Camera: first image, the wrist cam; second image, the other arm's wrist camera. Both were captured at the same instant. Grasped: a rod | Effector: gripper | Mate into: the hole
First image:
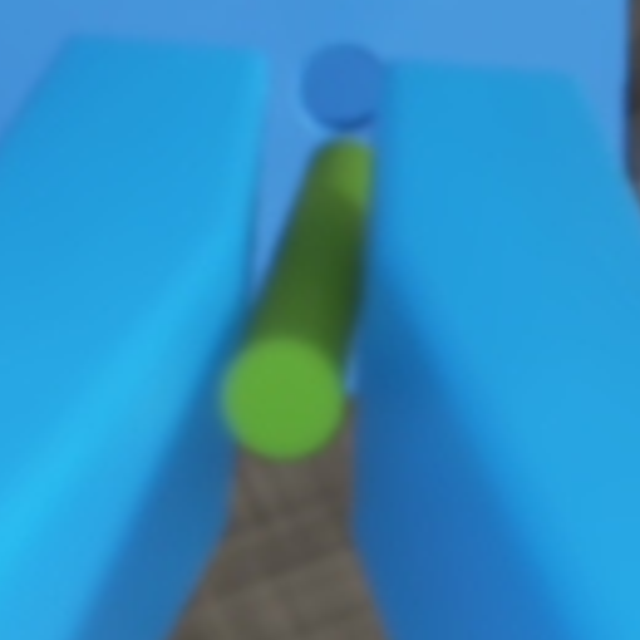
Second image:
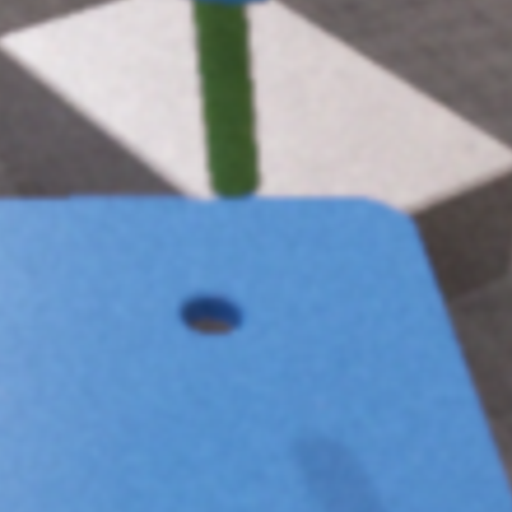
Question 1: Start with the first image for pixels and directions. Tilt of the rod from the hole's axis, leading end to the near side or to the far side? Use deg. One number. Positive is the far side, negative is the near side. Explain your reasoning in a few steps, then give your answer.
If it were straight, the rod would be seen about 18° from end-on
It's seen about 10° from end-on
Its rear end leans 18 - 10 = 8° to the near side, so its leading end points to the far side
Answer: 8
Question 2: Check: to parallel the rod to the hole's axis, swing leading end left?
yes
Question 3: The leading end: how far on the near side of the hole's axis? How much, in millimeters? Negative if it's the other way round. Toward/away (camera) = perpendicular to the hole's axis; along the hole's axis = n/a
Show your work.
The first image: leading end at [343, 174], hole at [342, 92]
The second image: leading end at [234, 184], hole at [212, 312]
Let g be the gap along the axis, d the offset away from the first image's camera, and s the offset to the right in the first image
s ≈ 0.5 mm
In the first image it looks 4.5 mm out along the axis: 0.27 g + 0.96 d - 0.01 s = 4.5
In the second image it looks 10.5 mm out along the axis: 0.79 g + 0.03 d + 0.62 s = 10.5
Solving: g = 12.9 mm, d = 1.1 mm
Answer: -1.1
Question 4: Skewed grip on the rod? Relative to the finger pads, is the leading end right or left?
right
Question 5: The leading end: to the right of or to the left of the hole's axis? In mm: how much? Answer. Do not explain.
right, 0.5 mm
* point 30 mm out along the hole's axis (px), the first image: [324, 260]
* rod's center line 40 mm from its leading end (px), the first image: [295, 346]
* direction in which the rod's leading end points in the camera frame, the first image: [0.05, -0.28, 0.96]
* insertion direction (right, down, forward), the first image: [0.03, -0.41, 0.91]
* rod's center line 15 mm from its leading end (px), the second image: [221, 24]
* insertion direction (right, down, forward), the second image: [-0.01, 0.85, 0.53]
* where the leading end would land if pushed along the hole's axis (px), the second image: [224, 309]
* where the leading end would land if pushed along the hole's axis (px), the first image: [349, 109]
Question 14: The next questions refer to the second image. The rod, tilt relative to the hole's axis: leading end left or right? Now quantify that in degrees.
right, 8 degrees
